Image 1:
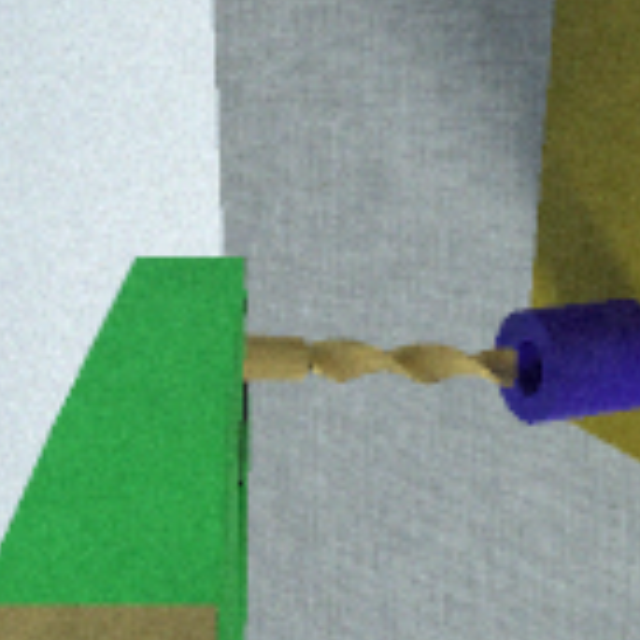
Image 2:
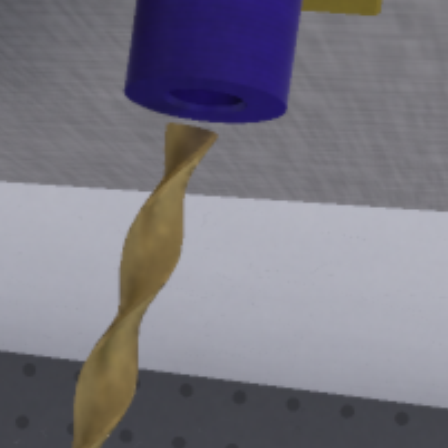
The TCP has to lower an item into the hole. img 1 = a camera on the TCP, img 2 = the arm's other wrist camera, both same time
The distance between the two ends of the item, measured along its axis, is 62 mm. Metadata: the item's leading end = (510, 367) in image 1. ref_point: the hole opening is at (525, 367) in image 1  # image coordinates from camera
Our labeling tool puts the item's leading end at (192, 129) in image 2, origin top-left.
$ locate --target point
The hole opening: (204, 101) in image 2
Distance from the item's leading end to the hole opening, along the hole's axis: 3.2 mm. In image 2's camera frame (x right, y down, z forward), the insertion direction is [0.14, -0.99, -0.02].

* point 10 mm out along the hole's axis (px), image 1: (463, 375)
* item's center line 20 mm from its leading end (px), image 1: (392, 362)
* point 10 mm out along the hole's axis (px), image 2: (190, 203)
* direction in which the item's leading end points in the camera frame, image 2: [0.32, -0.95, 0.03]
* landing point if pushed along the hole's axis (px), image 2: (196, 97)
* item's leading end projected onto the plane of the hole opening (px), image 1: (530, 364)
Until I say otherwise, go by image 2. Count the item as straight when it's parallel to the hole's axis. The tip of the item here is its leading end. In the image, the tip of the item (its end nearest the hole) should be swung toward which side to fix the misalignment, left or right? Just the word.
left
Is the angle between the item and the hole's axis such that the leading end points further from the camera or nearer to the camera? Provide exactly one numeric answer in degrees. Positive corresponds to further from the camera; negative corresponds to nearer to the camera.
4
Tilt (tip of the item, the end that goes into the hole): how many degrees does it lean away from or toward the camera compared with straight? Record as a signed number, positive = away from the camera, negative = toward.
4°
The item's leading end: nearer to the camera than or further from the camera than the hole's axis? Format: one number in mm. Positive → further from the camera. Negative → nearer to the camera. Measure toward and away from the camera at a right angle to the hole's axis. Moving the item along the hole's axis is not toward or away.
-1.0
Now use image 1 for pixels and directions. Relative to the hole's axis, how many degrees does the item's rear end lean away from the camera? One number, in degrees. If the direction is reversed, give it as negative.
-8
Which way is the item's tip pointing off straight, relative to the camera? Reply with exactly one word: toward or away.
away
